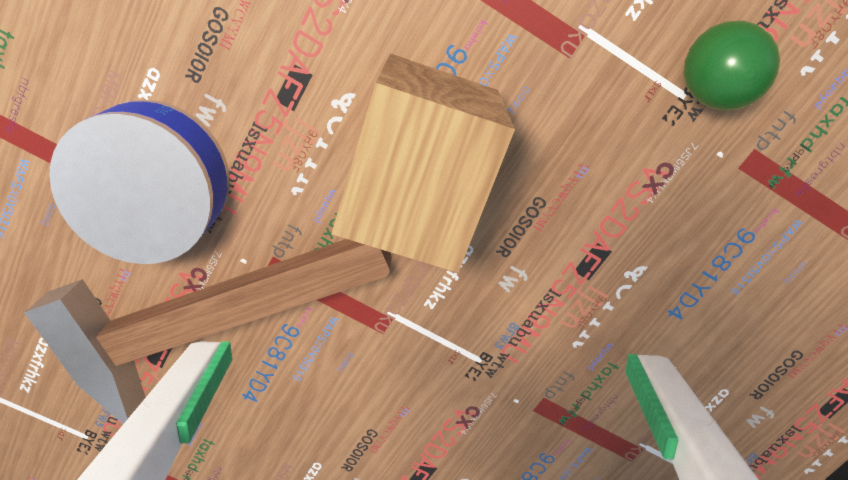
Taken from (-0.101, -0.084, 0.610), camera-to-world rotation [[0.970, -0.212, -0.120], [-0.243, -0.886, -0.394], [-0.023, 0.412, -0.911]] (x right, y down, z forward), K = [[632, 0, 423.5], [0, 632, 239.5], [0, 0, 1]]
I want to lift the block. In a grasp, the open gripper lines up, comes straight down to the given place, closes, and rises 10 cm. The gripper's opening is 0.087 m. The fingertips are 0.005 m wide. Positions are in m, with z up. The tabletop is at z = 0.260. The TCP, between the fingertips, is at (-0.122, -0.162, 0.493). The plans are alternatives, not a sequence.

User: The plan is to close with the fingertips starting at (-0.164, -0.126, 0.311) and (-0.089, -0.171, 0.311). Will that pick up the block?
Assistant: Yes.

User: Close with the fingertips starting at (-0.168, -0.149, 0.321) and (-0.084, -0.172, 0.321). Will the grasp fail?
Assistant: No.

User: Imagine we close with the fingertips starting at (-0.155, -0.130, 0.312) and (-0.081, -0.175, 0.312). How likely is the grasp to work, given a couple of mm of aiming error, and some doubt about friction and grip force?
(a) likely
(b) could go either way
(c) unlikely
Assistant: a

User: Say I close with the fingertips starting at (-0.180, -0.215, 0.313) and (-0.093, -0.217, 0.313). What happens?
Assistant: It slips out as the fingers close.

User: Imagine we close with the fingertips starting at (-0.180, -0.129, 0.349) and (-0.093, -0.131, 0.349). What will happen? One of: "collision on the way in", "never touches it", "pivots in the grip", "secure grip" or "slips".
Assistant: never touches it

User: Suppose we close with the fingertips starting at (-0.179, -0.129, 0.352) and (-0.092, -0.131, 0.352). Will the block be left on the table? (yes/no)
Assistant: yes

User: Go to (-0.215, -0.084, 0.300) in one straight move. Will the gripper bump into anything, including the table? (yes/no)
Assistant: no

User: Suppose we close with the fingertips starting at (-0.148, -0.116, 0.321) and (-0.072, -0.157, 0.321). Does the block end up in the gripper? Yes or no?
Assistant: No

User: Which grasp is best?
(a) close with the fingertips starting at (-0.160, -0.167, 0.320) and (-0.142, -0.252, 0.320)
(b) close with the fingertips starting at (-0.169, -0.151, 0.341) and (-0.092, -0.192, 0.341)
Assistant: (b)

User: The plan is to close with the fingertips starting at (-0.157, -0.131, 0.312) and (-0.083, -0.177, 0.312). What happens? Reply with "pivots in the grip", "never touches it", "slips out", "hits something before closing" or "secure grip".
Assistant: secure grip

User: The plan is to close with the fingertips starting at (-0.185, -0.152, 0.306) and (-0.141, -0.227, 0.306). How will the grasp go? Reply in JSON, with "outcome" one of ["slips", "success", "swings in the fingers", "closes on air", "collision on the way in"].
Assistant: {"outcome": "slips"}

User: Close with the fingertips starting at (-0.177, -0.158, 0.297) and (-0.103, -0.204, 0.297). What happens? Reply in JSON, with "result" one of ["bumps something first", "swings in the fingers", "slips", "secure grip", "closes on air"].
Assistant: {"result": "secure grip"}

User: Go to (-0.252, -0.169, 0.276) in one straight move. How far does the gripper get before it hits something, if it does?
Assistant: About 0.174 m

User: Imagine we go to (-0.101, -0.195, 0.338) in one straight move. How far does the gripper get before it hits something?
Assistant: About 0.154 m
